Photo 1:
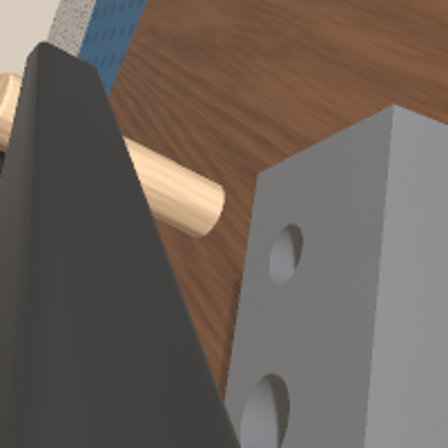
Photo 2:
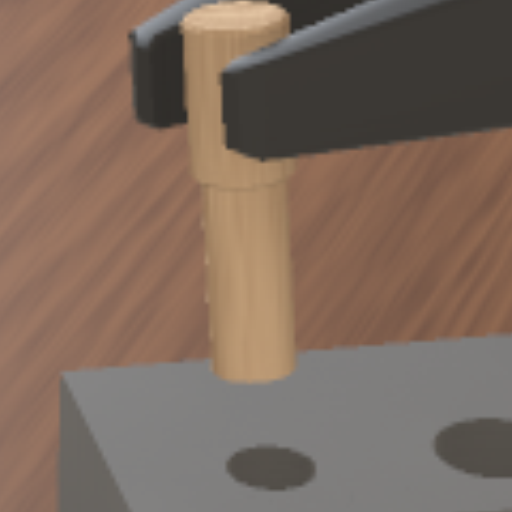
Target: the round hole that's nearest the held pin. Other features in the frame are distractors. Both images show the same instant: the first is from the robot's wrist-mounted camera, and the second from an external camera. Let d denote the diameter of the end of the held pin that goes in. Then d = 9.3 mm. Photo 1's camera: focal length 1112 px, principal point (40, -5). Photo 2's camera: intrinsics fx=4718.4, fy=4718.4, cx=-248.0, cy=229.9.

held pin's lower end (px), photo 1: (206, 210)
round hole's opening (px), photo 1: (285, 253)
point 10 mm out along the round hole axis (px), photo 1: (231, 234)
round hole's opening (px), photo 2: (271, 468)
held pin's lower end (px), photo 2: (254, 367)
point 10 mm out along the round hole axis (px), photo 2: (275, 389)
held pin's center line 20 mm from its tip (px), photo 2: (245, 195)
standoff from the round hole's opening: 14.0 mm
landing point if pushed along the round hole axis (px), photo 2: (248, 478)
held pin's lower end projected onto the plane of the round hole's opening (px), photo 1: (282, 237)
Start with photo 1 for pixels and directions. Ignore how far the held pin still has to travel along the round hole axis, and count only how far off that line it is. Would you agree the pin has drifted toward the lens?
No
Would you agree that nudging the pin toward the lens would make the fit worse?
No
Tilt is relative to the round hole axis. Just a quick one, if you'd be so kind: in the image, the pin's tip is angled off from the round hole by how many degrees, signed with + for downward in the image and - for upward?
+6.0°
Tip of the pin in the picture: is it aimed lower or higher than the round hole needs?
lower
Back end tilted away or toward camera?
toward
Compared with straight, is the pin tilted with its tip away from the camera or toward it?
It's tilted with its tip away from the camera.
